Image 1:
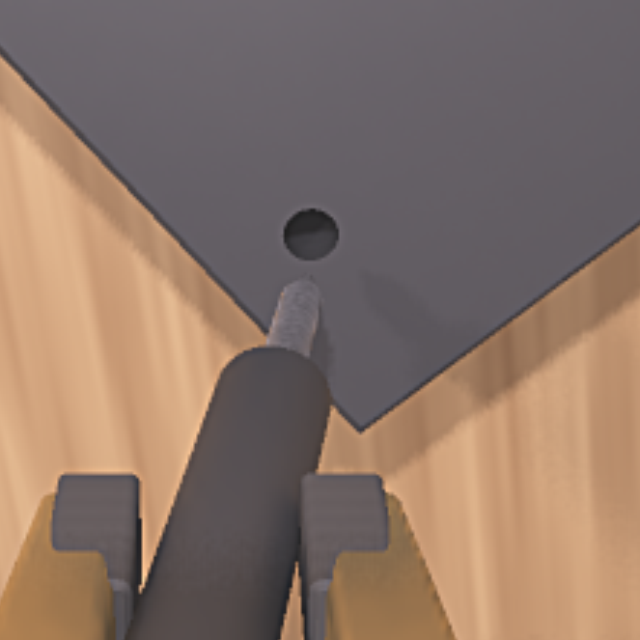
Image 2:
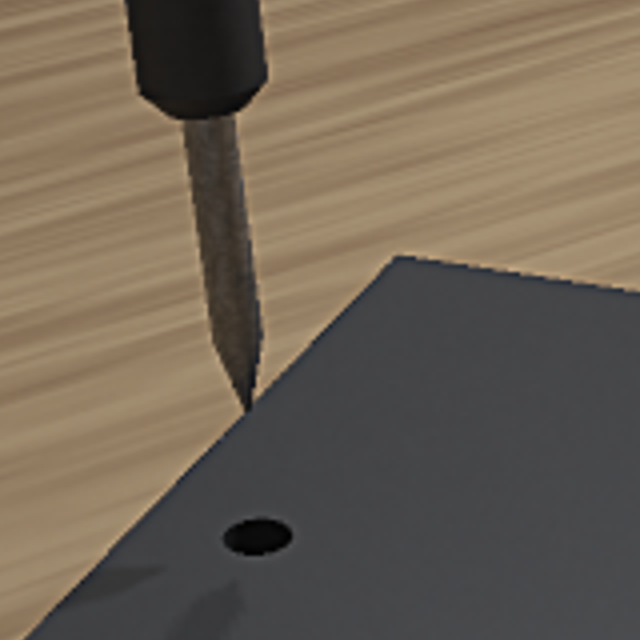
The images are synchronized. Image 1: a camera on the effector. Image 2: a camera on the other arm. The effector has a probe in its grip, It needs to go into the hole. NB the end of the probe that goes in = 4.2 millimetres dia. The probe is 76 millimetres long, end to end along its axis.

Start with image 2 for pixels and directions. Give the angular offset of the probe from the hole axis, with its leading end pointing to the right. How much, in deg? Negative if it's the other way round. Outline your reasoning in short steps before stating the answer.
Leading end at (247, 410)
30 mm back along its center line: (198, 50)
If it were straight, that would be at (222, 64)
The difference has a component of 23.1 px to the left
At about 13.07 px/mm, that's 23.1 / 13.07 = 1.8 mm
Its tail end leans asin(1.8 / 30) = 3° that way, so its leading end points to the right
Final answer: 3
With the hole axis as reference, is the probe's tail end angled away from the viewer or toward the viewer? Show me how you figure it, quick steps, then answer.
If it were straight, the probe would be seen about 61° from end-on
It's seen about 70° from end-on
Its tail end leans 70 - 61 = 9° away from the viewer, so its leading end points toward the viewer
Final answer: away
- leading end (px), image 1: (308, 276)
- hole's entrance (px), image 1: (310, 235)
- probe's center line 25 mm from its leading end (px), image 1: (276, 386)
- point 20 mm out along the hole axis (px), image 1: (320, 311)
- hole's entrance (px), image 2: (257, 536)
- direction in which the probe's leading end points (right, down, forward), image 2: [0.09, 0.92, 0.38]
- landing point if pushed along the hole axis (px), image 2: (256, 531)
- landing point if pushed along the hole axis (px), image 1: (303, 233)
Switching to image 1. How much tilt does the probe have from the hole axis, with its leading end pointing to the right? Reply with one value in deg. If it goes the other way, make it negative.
9
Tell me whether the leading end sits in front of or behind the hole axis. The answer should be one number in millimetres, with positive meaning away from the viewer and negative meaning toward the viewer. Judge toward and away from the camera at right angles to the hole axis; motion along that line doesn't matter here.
-0.3
